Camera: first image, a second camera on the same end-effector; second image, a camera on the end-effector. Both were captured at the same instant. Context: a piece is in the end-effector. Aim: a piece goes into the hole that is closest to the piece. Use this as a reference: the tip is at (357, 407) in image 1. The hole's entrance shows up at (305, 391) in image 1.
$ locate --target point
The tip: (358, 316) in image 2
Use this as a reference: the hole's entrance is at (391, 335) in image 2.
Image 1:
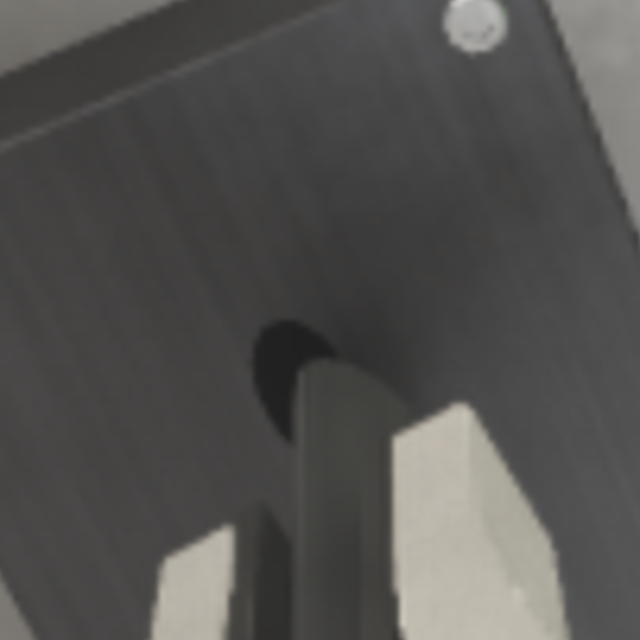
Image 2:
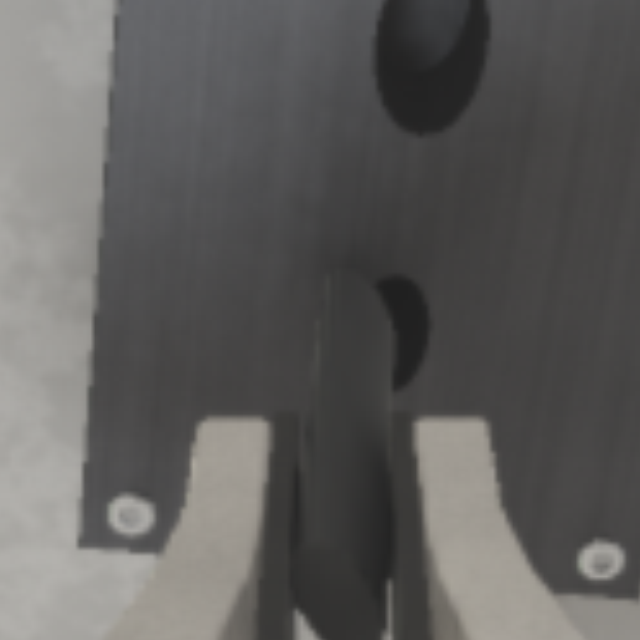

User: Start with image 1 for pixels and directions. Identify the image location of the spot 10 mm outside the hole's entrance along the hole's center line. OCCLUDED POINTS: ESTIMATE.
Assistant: (303, 439)
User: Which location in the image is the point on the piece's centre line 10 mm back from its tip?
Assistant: (359, 451)
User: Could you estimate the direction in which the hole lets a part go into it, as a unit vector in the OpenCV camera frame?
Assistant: [-0.04, -0.40, 0.91]
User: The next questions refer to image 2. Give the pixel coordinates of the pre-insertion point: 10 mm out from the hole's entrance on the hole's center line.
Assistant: (393, 372)
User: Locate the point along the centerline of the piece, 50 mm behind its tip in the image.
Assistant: (340, 571)
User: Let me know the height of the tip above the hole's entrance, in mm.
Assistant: 1.8 mm
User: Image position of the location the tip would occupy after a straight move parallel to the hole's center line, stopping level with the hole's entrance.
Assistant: (358, 310)
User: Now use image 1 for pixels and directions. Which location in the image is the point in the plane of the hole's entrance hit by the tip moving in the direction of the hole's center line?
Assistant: (357, 399)
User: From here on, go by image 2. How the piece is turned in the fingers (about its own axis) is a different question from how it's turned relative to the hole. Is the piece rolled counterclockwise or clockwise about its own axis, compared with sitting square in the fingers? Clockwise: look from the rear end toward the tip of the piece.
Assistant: Counterclockwise
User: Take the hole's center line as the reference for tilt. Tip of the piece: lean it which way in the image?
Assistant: Left
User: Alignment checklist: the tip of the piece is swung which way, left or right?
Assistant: right
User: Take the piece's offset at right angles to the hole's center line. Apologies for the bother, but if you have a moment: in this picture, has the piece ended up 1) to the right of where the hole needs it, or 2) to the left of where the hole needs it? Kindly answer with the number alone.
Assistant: 2
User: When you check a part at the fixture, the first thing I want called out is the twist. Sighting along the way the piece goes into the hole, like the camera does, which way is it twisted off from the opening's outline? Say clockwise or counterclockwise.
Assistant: counterclockwise
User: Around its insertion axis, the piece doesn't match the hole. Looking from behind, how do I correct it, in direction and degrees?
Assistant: Clockwise by 30°
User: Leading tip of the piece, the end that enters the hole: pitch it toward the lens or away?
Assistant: Away
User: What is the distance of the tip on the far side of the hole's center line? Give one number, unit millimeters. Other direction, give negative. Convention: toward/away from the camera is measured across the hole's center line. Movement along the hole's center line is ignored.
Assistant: -2.9
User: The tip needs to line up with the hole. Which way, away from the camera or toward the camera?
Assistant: Away
